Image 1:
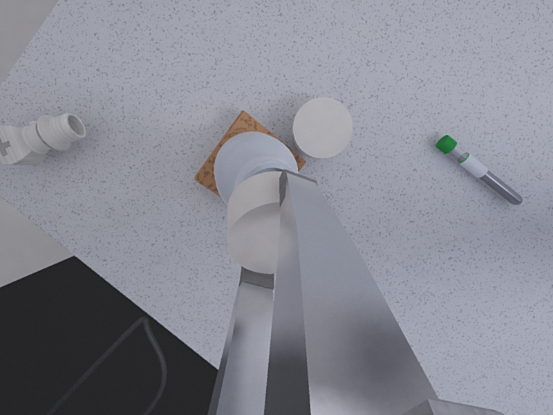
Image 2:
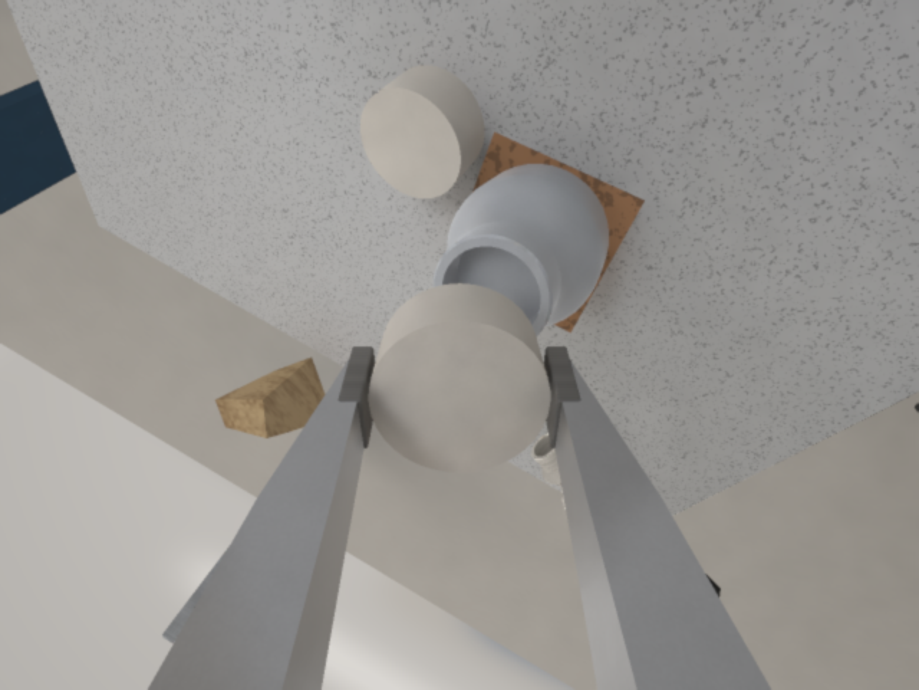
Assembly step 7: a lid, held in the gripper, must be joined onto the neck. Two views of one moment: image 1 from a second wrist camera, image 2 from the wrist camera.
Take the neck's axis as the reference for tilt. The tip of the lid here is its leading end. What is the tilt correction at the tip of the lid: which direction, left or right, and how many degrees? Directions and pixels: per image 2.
Right, 20°
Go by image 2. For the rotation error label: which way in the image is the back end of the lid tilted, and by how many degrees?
Right, 20°
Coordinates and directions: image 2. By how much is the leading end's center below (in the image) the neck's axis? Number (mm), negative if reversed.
7.5
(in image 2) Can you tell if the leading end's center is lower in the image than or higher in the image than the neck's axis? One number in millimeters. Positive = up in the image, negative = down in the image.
-7.5
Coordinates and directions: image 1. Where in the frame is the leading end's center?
[272, 208]
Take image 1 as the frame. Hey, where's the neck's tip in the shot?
[271, 194]
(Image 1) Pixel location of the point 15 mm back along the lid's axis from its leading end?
[275, 226]
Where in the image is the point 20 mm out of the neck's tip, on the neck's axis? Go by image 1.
[278, 204]
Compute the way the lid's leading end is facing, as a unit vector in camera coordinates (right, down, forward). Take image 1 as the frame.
[-0.13, -0.63, 0.77]
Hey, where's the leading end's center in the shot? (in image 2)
[459, 356]
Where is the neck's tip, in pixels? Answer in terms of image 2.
[489, 296]
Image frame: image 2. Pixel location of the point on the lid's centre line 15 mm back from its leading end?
[459, 382]
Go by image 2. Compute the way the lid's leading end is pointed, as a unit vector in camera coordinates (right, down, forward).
[0.00, -0.47, 0.88]
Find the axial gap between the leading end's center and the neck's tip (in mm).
32.4
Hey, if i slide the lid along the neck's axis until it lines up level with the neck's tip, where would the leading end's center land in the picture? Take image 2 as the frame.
[489, 315]
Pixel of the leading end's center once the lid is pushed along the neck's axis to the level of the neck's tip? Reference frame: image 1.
[260, 192]
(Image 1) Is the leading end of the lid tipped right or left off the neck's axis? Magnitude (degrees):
6° right
